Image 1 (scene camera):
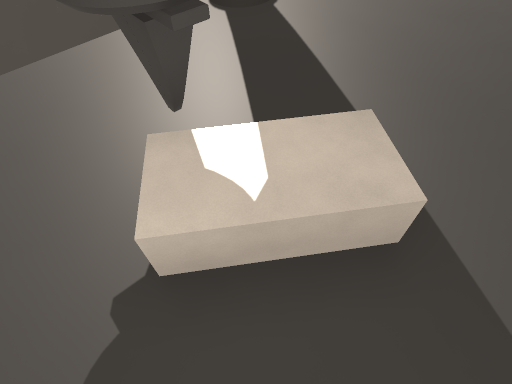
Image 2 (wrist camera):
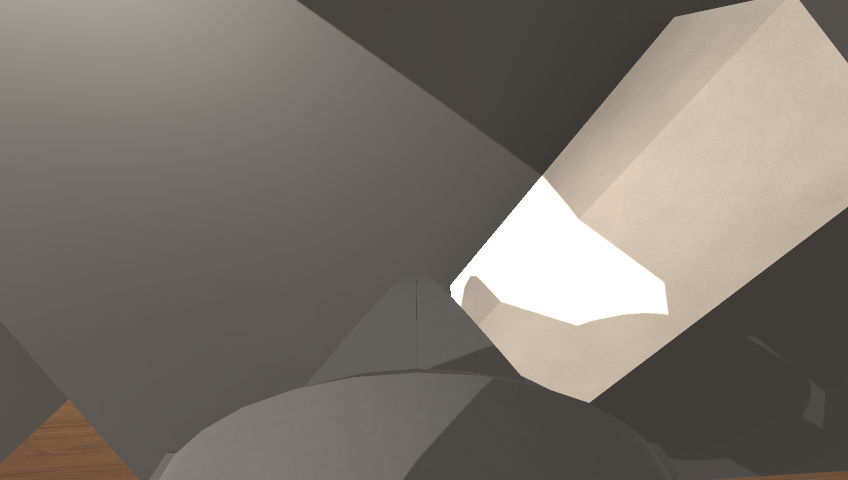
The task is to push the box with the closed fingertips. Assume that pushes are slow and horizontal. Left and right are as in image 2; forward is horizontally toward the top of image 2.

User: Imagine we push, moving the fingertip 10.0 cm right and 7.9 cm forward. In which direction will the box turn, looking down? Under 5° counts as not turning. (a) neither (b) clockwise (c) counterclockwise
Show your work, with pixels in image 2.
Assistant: The push goes from (416, 278) to (798, 19).
In image 2, it goes mostly right.
The center of mass is at (623, 236). Projected to the push's height, it's at (646, 254).
The push's line passes above the center of mass.
Pushing right, above the center of mass, turns it clockwise.
Answer: b

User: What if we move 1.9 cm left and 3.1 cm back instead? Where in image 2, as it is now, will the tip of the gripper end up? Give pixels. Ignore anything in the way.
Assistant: (370, 343)

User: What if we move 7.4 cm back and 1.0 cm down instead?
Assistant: (417, 390)
